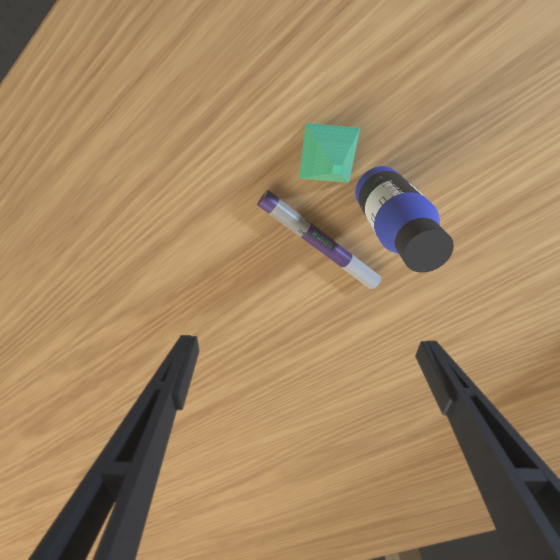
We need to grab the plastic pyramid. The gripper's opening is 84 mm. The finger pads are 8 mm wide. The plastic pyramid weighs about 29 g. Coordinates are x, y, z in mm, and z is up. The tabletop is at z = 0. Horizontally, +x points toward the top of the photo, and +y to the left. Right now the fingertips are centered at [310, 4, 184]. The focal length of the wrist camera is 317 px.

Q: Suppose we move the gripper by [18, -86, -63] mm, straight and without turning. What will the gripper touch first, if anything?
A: Nothing

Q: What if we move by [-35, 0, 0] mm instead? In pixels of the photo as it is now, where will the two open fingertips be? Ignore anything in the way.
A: [210, 398] and [398, 402]

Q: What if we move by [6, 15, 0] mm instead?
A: [155, 332] and [380, 337]
